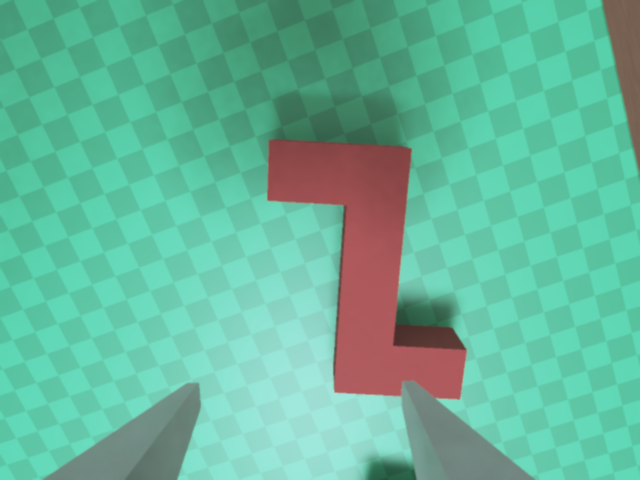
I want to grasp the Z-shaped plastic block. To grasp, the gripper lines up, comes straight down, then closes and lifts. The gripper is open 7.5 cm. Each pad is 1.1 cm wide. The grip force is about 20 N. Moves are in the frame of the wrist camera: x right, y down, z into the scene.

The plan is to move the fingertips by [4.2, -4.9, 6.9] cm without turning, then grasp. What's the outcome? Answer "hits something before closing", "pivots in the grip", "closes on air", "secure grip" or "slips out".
secure grip

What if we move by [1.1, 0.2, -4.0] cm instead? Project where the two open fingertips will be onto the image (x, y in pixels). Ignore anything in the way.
[202, 444] and [462, 442]

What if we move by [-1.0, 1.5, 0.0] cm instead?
[174, 435] and [375, 433]

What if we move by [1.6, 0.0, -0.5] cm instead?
[239, 398] and [447, 397]

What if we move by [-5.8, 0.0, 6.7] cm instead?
[121, 351] and [266, 350]
